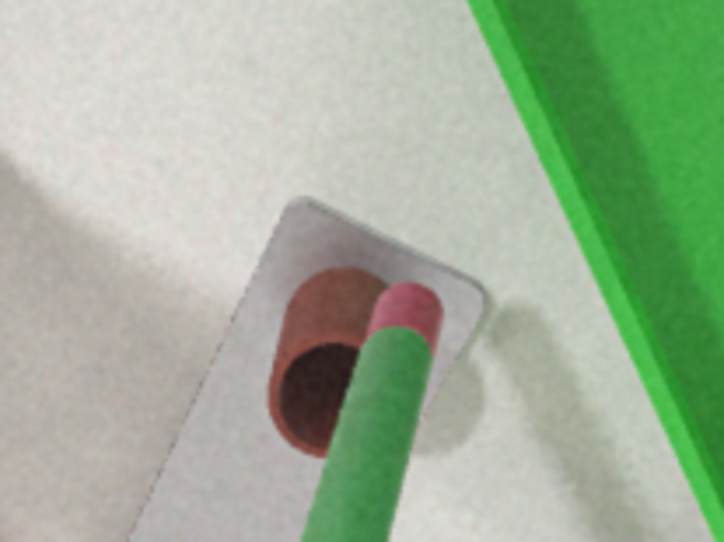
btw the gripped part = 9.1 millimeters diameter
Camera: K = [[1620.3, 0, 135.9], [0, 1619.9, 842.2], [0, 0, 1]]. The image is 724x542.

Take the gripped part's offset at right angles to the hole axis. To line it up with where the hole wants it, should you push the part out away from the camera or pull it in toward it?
Push out
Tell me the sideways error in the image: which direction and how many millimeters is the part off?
Right, 9.2 mm
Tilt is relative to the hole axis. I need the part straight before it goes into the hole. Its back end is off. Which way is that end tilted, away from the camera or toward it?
Away from the camera.
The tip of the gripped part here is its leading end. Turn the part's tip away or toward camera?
away
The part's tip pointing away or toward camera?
toward
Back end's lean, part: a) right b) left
b
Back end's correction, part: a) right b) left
a
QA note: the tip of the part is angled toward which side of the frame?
Right
